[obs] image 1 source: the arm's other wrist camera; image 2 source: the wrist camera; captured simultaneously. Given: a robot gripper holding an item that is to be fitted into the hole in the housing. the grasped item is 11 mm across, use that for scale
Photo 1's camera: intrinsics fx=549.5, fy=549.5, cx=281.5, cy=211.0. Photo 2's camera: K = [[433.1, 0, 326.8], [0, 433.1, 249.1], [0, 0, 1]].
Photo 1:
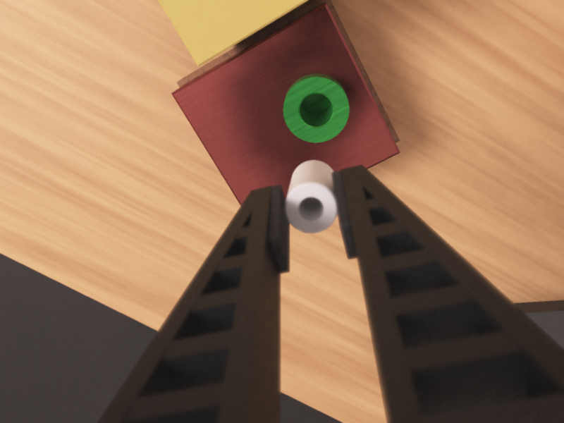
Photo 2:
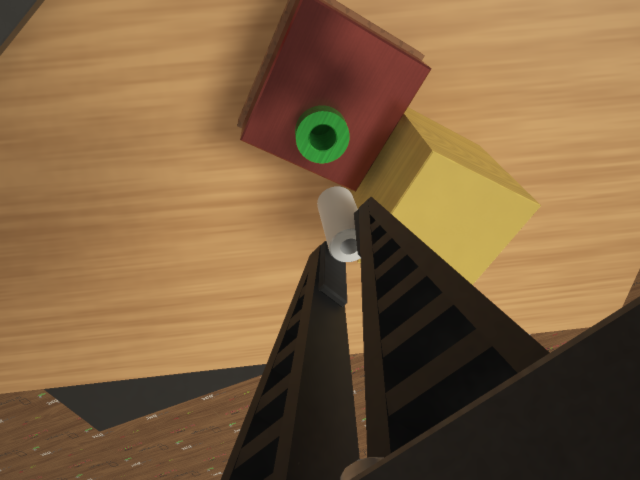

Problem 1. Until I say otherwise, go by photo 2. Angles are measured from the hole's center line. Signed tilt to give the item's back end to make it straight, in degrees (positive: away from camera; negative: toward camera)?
-4°
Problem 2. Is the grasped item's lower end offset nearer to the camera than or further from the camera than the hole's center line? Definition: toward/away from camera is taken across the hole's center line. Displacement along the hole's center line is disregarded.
nearer
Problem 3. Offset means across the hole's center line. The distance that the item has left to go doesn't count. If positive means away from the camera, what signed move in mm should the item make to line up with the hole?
+5 mm
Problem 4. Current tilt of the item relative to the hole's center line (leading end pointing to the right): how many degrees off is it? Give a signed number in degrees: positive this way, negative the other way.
-3
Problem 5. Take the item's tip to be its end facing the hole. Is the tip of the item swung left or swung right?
It's swung left.
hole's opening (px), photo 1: (316, 110)
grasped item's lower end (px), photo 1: (313, 182)
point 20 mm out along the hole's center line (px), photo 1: (316, 123)
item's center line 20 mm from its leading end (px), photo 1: (311, 206)
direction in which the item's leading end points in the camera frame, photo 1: [0.08, -0.30, 0.95]
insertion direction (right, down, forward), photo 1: [0.05, -0.37, 0.93]
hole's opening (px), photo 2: (322, 138)
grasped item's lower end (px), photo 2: (335, 202)
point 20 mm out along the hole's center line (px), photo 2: (327, 156)
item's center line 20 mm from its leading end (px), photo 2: (348, 242)
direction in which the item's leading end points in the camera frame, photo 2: [-0.16, -0.61, 0.78]
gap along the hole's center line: 65 mm
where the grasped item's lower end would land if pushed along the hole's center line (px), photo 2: (318, 128)
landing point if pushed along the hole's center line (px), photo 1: (314, 123)
